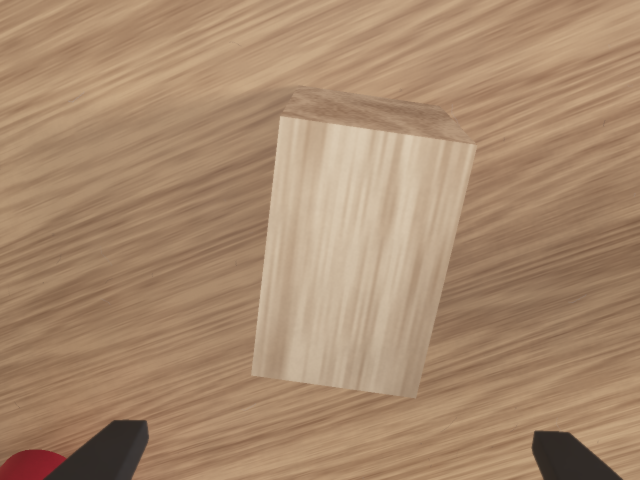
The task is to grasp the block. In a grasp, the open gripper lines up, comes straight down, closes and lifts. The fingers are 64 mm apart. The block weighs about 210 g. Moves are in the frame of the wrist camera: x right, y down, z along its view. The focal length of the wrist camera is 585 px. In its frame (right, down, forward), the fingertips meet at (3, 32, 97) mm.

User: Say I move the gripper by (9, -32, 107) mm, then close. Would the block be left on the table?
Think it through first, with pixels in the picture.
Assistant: Open fingertips: (262, 238) and (445, 241)
Their height above the table: 47 mm
Way in: clear.
The fingers overlap it by 24 mm from their tips.
Width at the pads: 57 mm
Once gripped, the pads press on it about 10° from head-on.
Weight: about 210 g
Center of mass: (352, 230), 3 mm horizontally from the middle of where it's gripped
The pads can hold that.
Answer: No
